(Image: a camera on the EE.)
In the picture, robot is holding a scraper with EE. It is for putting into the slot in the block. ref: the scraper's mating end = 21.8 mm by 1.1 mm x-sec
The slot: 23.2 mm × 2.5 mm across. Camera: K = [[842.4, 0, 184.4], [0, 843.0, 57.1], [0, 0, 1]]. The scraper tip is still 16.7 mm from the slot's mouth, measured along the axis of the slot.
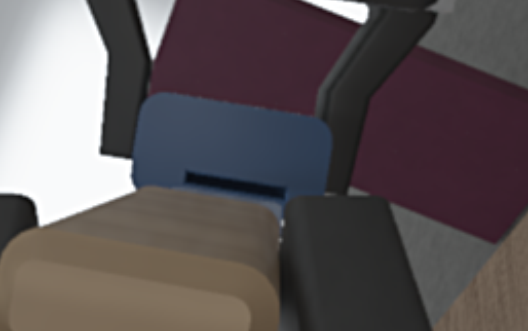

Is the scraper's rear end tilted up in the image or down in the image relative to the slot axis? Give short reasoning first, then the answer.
Tip at [228, 196]
50 mm back along its center line: [209, 220]
If it were straight, that would be at [246, 237]
The difference has a component of 16.5 px up in the image
At about 6.73 px/mm, that's 16.5 / 6.73 = 2.5 mm
Its rear end leans asin(2.5 / 50) = 3° that way, so its tip points down in the image
Answer: Up
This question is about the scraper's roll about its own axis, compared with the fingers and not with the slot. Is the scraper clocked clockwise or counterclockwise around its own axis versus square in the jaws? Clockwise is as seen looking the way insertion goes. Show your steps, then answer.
Across its tip, its midline runs from [185, 188] to [273, 204]
Square in the fingers, that would run from [184, 195] to [273, 197]
So it's rolled about 9° clockwise
Answer: Clockwise
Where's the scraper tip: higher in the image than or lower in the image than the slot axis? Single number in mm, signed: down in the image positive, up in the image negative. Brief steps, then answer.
Tip at [228, 196], slot at [236, 185]
Gap along the axis ≈ 16.7 mm
Pushed straight in, it lands at [224, 187]
Its miss has a component of 1.8 px down in the image
Scale that way ≈ 4.4 px/mm
Offset = 1.8 / 4.4 = 0.4 mm
Answer: 0.4
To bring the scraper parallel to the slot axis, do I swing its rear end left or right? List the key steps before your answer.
Tip at [228, 196]
50 mm back along its center line: [209, 220]
If it were straight, that would be at [246, 237]
The difference has a component of 37.4 px left
At about 6.68 px/mm, that's 37.4 / 6.68 = 5.6 mm
Its rear end leans asin(5.6 / 50) = 6° that way, so its tip points right
Answer: Right
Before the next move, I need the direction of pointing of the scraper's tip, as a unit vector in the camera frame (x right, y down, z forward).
[0.11, 0.09, 0.99]
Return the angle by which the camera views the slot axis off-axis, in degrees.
7°
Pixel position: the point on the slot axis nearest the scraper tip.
[241, 194]
